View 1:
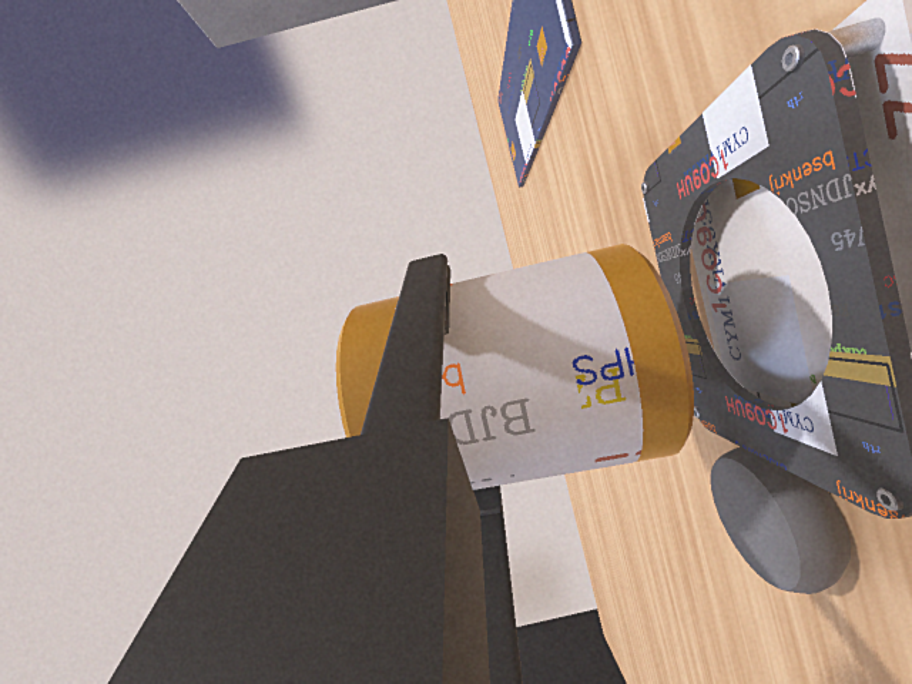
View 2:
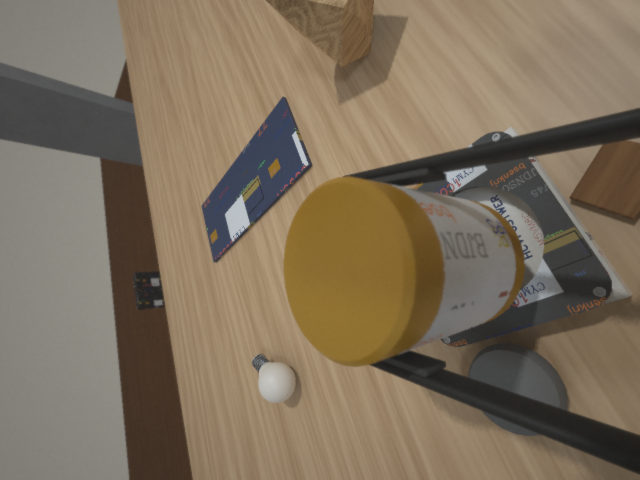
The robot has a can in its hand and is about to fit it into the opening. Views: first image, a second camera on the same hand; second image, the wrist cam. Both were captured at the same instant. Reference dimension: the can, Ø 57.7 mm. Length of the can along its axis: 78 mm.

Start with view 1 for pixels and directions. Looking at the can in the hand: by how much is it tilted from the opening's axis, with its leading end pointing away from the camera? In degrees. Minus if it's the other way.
-1

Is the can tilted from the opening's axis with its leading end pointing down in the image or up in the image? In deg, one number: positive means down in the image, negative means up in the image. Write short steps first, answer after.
Leading end at [646, 346]
50 mm back along its center line: [468, 383]
If it were straight, that would be at [469, 387]
The difference has a component of 4.7 px up in the image
At about 3.5 px/mm, that's 4.7 / 3.5 = 1.3 mm
Its rear end leans asin(1.3 / 50) = 1° that way, so its leading end points down in the image
=> 1

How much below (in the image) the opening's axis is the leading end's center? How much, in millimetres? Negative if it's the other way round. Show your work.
Leading end at [646, 346], opening at [736, 297]
Gap along the axis ≈ 24.1 mm
Pushed straight in, it lands at [736, 326]
Its miss has a component of 28.1 px down in the image
Scale that way ≈ 3.8 px/mm
Offset = 28.1 / 3.8 = 7.4 mm
=> 7.4

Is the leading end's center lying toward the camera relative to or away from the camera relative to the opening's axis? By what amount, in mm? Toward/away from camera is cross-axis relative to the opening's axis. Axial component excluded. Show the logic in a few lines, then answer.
View 1: leading end at [646, 346], opening at [736, 297]
View 2: leading end at [456, 261], opening at [475, 243]
Let g be the gap along the axis, d the offset away from view 1's camera, and s the offset downward in view 1
s ≈ 7.4 mm
In view 1 it looks 22.8 mm out along the axis: 0.88 g + 0.48 d - 0.02 s = 22.8
In view 2 it looks 8.2 mm out along the axis: 0.38 g + 0.77 d - 0.51 s = 8.2
Solving: g = 24.1 mm, d = 3.7 mm
=> away, 3.7 mm

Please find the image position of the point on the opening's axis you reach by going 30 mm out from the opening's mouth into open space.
[621, 324]

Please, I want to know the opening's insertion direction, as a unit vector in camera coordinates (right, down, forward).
[0.97, -0.23, -0.10]

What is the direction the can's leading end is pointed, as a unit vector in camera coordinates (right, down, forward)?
[0.97, -0.21, -0.12]

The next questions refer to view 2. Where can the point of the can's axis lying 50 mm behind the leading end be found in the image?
[388, 266]

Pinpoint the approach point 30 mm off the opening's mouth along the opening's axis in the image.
[447, 244]

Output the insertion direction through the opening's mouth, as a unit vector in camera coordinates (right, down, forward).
[0.75, 0.01, 0.67]

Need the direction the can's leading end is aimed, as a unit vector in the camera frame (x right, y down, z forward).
[0.77, 0.01, 0.64]

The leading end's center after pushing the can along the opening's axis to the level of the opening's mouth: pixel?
[477, 259]

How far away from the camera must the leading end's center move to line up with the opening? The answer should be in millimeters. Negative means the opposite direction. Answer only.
0.5
